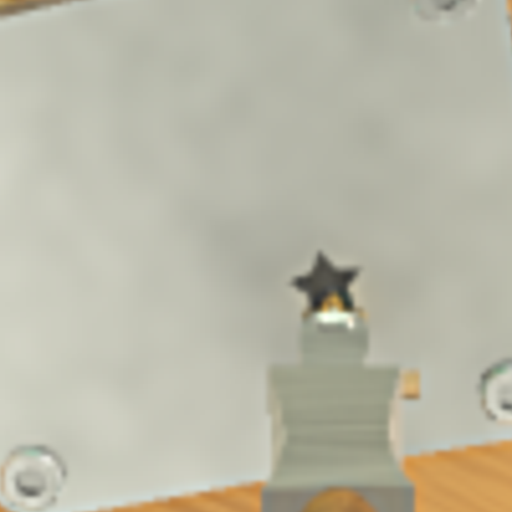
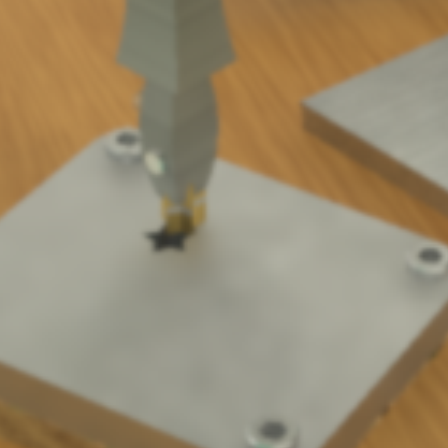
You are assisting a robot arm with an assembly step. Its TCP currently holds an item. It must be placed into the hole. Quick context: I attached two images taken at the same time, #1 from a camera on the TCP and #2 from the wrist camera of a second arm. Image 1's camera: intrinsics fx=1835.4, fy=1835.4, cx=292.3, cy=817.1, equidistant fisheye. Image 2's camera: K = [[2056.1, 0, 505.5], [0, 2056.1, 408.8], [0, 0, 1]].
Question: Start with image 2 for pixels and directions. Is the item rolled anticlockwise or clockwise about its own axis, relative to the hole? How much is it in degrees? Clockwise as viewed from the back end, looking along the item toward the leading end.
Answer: clockwise, 10°
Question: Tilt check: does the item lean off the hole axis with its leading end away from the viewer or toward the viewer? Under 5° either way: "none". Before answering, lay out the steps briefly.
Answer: If it were straight, the item would be seen about 52° from end-on
It's seen about 53° from end-on
Its back end leans 53 - 52 = 1° away from the viewer, so its leading end points toward the viewer
=> none
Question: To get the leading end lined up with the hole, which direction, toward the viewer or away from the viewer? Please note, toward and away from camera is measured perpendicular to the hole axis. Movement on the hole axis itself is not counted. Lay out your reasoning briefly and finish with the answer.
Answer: Image 2: leading end at (183, 224), hole at (168, 238)
Image 1: leading end at (333, 320), hole at (326, 286)
Let g be the gap along the axis, d the offset away from image 2's camera, and s the offset to the right in image 2
s ≈ 2.1 mm
In image 2 it looks 1.9 mm out along the axis: 0.79 g + 0.61 d = 1.9
In image 1 it looks 0.7 mm across the axis (right is positive): 0.72 d - 0.69 s = 0.7
Solving: g = 0.1 mm, d = 3.0 mm
=> toward
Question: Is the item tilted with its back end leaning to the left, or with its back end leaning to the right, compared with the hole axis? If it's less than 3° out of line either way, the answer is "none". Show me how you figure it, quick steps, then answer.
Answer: Leading end at (183, 224)
30 mm back along its center line: (175, 39)
If it were straight, that would be at (178, 39)
The difference has a component of 2.8 px to the left
At about 7.81 px/mm, that's 2.8 / 7.81 = 0.4 mm
Its back end leans asin(0.4 / 30) = 1° that way, so its leading end points to the right
=> none
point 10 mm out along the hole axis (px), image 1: (326, 321)
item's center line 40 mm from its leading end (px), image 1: (337, 493)
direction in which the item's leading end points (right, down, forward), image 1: [0.01, -0.58, 0.81]
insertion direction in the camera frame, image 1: [0.02, -0.59, 0.81]
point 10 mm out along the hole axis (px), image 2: (166, 179)
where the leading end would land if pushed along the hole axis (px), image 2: (183, 225)
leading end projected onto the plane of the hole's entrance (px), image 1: (333, 319)
